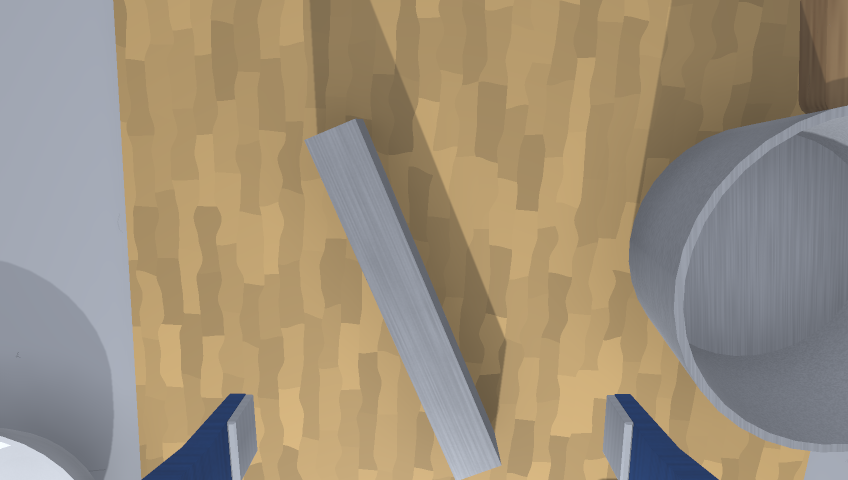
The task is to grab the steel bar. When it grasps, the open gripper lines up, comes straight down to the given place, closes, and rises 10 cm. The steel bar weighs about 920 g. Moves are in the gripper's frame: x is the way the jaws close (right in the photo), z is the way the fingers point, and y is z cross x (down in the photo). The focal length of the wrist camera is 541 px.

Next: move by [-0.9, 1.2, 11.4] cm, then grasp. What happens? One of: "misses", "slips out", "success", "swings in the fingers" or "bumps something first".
swings in the fingers

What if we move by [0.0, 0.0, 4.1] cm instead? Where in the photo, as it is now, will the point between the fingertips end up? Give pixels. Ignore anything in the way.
[429, 360]

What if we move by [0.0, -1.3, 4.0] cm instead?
[429, 327]

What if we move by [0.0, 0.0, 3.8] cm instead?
[429, 363]

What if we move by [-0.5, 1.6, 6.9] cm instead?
[417, 368]

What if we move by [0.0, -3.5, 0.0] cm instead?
[429, 303]

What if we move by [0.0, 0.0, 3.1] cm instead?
[429, 373]

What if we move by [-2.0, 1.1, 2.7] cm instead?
[370, 409]

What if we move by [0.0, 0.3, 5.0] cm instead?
[429, 356]
